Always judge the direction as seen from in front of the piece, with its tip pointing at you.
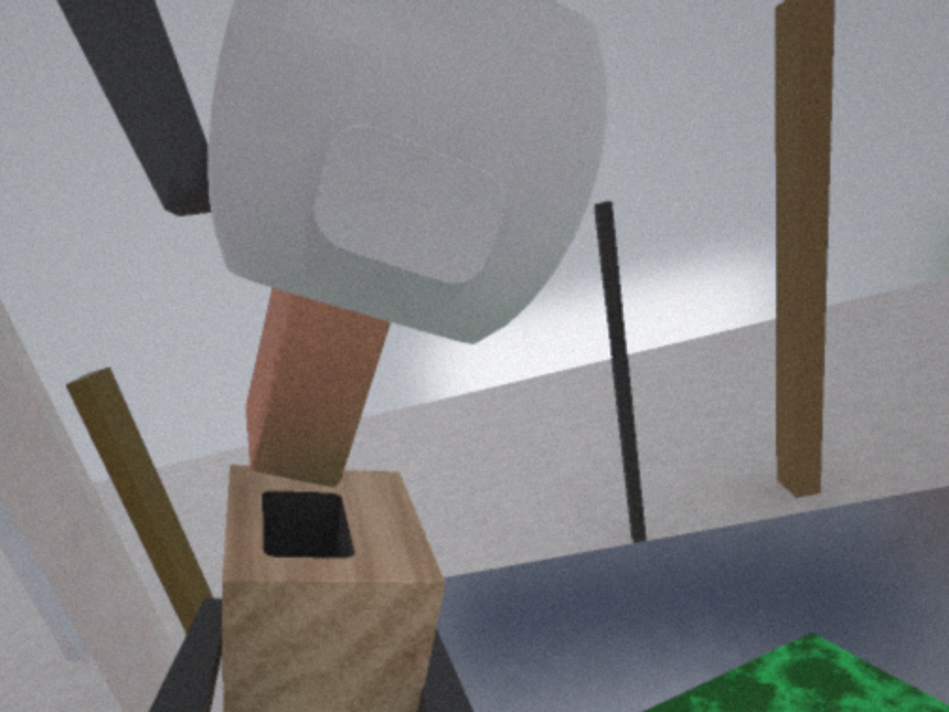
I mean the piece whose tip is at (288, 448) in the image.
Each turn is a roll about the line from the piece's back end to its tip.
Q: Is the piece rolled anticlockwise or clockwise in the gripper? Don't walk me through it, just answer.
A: anticlockwise
